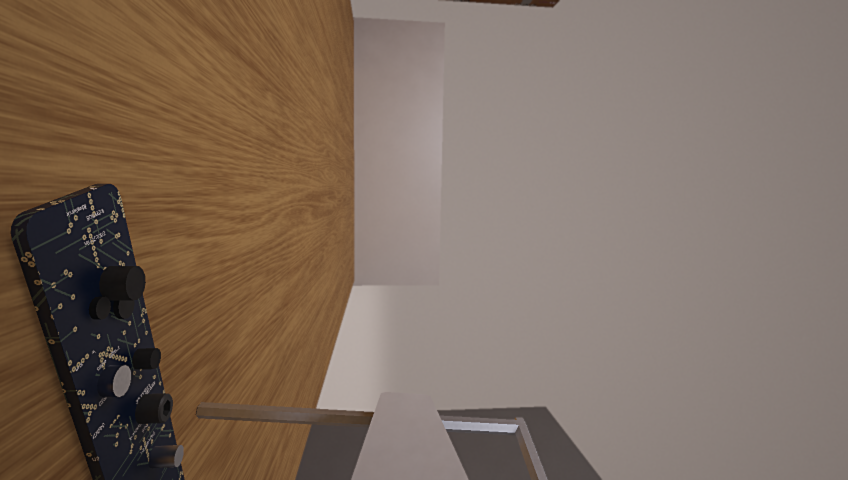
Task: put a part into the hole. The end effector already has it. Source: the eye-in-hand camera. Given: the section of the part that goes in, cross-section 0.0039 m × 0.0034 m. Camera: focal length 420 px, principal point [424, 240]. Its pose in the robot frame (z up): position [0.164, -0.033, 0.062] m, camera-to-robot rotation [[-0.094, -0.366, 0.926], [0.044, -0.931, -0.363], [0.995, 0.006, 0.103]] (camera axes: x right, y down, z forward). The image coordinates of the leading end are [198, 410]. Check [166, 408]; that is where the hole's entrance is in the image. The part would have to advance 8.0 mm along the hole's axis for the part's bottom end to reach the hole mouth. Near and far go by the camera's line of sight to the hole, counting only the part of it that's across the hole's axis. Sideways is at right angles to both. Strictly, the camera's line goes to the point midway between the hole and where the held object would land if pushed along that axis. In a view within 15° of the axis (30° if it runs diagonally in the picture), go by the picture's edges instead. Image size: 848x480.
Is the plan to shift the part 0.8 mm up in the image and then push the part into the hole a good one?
No. Tilt the part's rear end 5° up in the image, pivoting on its leading end. Turn it 5° counterclockwise, as seen from its rear end. Then make that move, and push it straight in.
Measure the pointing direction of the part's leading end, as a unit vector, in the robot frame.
[0.07, 0.06, -1.00]
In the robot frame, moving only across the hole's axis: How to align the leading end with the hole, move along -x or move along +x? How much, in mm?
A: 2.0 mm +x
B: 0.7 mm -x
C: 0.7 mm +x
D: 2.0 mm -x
C
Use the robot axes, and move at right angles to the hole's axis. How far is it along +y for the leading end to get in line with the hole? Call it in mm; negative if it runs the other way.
0.4
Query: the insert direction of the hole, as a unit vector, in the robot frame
[0.00, 0.00, -1.00]
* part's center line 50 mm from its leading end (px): [393, 420]
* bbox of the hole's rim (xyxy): [163, 399, 170, 416]
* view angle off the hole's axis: 66°
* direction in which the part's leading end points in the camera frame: [-0.99, -0.08, -0.06]
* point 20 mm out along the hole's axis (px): [247, 405]
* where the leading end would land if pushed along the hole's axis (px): [165, 411]
